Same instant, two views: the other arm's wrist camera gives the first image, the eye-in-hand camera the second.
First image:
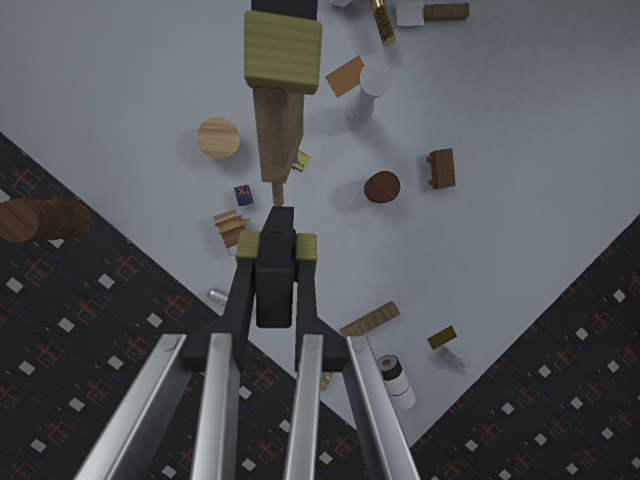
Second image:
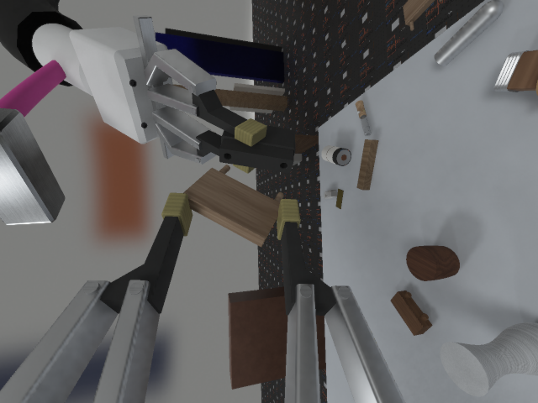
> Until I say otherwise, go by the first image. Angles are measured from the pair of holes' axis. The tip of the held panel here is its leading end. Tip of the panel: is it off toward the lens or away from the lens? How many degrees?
Away from the lens, 19°
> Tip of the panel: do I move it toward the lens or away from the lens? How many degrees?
Toward the lens, 19°
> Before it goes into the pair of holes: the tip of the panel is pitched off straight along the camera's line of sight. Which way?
Away from the lens
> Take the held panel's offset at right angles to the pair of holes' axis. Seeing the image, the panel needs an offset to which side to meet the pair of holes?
The left
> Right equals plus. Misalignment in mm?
3 mm
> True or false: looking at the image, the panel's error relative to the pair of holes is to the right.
True
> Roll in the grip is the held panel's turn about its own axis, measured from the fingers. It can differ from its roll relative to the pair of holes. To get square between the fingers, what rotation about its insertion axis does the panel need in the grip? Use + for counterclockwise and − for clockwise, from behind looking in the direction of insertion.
11°
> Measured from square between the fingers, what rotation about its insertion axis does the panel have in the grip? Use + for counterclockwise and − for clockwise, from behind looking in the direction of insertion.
-11°
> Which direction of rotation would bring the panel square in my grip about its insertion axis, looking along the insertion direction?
Counterclockwise
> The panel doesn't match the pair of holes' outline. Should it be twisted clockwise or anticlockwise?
anticlockwise
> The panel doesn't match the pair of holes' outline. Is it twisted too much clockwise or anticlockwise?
clockwise
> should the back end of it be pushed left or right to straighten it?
right
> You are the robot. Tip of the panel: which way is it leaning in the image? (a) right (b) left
a
